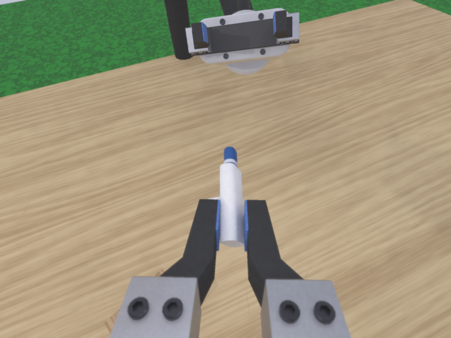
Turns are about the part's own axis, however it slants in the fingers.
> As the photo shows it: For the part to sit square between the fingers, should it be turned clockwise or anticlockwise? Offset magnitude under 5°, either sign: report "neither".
clockwise
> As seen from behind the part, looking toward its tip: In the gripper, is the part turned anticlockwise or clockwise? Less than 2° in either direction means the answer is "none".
anticlockwise
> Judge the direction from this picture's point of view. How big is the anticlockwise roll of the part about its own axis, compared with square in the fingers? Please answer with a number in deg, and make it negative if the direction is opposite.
23
